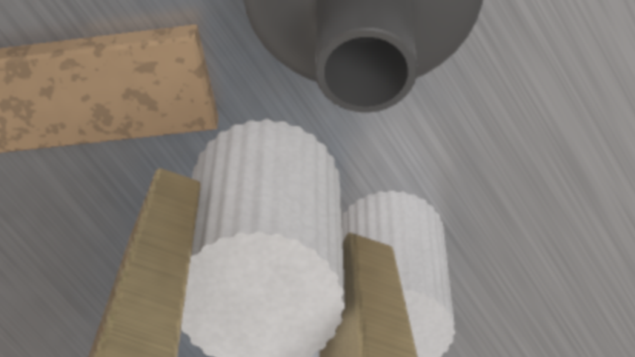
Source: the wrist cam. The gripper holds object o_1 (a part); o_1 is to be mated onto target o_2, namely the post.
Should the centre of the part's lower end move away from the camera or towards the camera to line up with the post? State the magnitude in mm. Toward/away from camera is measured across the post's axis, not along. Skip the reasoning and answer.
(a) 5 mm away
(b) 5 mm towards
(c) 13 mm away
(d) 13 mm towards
d
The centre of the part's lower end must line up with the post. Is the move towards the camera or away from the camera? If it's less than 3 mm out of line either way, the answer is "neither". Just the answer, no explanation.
towards
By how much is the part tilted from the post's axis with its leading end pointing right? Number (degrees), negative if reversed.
-1
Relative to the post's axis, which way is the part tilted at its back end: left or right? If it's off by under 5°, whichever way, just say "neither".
neither
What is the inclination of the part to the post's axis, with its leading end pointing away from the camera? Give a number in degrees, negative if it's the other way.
7
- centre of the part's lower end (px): (266, 184)
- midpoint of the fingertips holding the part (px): (262, 234)
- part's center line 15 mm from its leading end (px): (261, 249)
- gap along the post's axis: 8 mm
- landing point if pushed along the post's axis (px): (268, 147)
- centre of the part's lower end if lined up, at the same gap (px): (367, 107)
